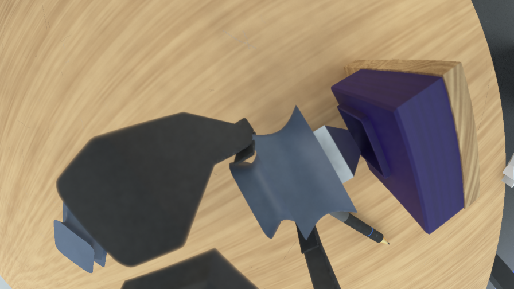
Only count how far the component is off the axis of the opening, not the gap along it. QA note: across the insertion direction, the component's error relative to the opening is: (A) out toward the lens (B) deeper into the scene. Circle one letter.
B
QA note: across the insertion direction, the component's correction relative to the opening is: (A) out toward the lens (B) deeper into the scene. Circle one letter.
A
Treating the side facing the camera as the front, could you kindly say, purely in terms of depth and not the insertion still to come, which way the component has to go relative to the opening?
Toward the front
